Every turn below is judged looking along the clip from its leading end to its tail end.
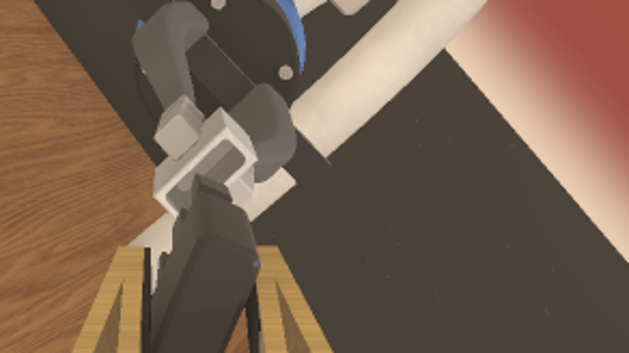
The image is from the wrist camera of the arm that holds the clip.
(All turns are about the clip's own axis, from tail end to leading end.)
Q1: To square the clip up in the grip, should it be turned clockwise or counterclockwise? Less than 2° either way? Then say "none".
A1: clockwise
